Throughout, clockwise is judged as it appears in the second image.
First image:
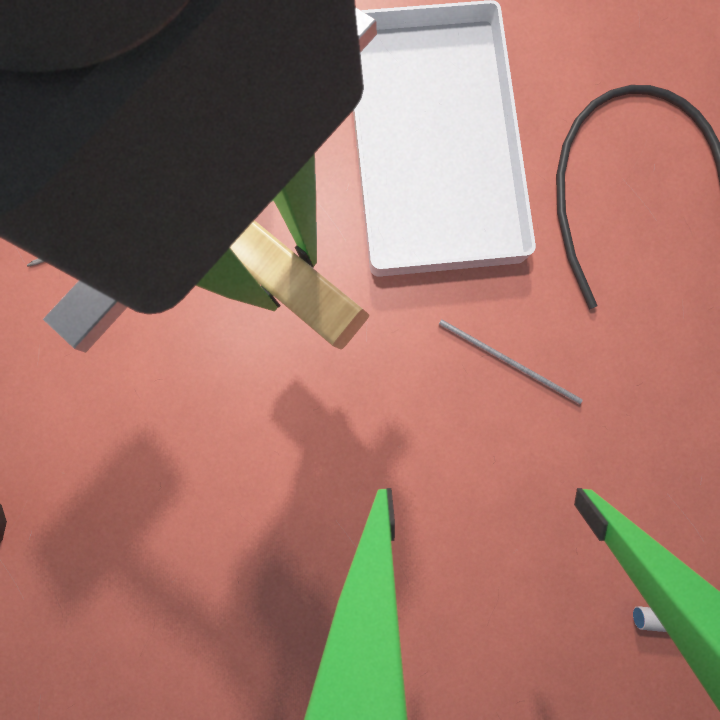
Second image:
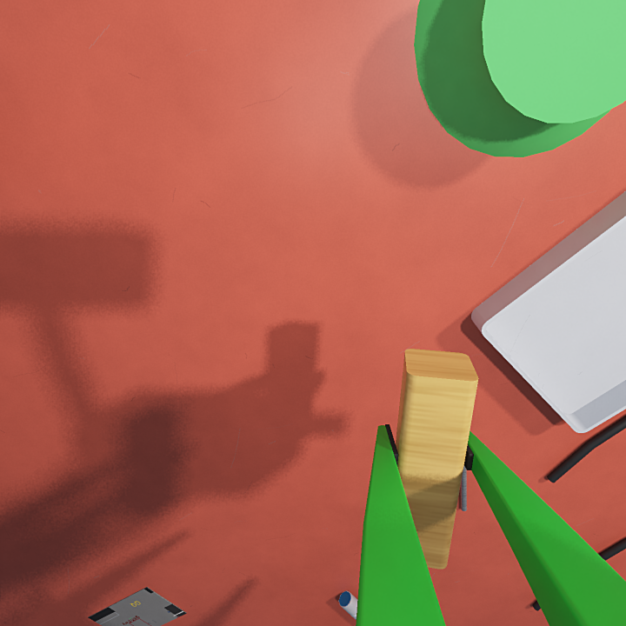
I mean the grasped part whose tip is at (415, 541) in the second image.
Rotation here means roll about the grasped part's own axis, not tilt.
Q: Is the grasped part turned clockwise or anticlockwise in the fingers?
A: Clockwise
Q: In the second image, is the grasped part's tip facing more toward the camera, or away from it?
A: Away
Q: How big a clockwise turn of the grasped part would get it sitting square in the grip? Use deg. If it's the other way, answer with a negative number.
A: -10
